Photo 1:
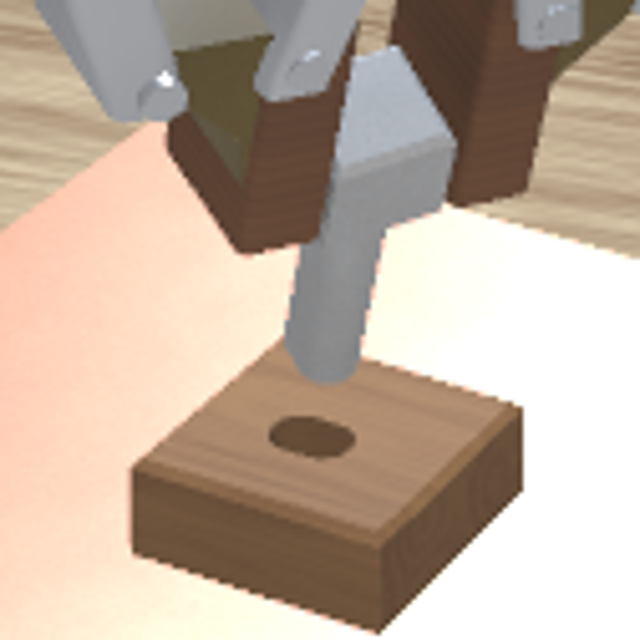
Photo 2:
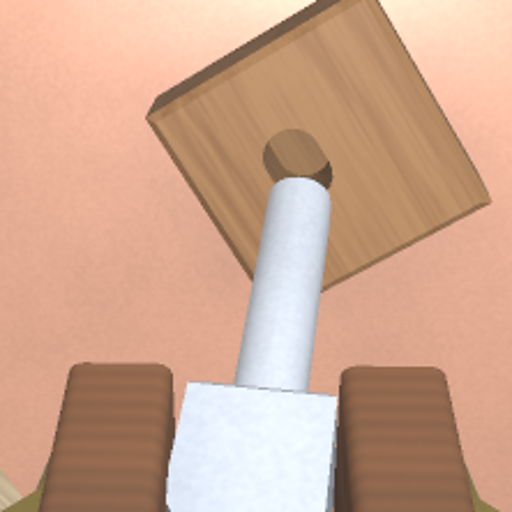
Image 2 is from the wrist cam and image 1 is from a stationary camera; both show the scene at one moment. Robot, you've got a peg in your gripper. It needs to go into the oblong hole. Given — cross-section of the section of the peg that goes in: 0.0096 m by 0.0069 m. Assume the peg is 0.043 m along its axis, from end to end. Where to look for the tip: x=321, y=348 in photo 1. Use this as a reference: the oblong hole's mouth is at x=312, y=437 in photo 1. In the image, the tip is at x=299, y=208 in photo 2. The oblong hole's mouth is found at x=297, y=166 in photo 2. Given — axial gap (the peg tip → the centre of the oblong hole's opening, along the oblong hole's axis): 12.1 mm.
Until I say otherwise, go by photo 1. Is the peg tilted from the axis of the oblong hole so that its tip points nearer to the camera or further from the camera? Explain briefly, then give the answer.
If it were straight, the peg would be seen about 58° from end-on
It's seen about 34° from end-on
Its rear end leans 58 - 34 = 24° nearer to the camera, so its tip points further from the camera
=> further
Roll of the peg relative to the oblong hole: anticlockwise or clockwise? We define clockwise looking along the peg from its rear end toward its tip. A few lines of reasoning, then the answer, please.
Across its tip, its midline runs from x=291, y=358 to x=350, y=337
Matched to the oblong hole, that would run from x=303, y=370 to x=338, y=326
So it's rolled about 32° clockwise
=> clockwise
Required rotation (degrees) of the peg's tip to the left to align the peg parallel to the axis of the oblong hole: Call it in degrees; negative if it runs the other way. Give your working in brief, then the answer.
Tip at x=321, y=348
30 mm back along its center line: x=352, y=185
If it were straight, that would be at x=322, y=104
The difference has a component of 30.6 px to the right
At about 9.79 px/mm, that's 30.6 / 9.79 = 3.1 mm
Its rear end leans asin(3.1 / 30) = 6° that way, so its tip points to the left
=> -6
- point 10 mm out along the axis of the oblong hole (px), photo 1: x=312, y=359
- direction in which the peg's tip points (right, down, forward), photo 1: [-0.25, 0.63, 0.73]
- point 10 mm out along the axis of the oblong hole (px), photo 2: x=296, y=191
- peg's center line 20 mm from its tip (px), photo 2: x=277, y=345
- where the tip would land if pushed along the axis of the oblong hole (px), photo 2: x=300, y=176
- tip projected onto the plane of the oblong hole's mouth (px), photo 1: x=320, y=442
